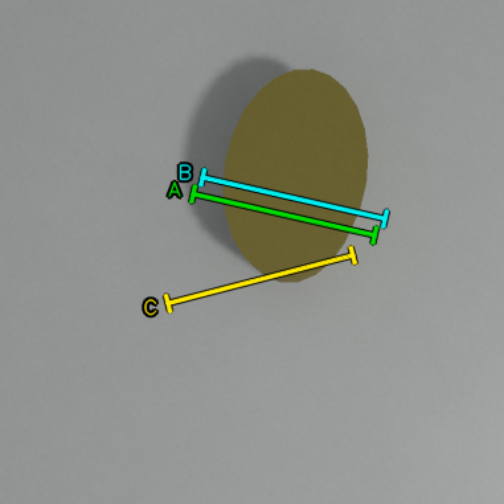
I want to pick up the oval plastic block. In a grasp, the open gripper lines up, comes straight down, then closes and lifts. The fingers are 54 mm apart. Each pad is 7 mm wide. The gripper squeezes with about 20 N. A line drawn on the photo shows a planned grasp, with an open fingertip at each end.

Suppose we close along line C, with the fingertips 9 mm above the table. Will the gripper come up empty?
Yes.
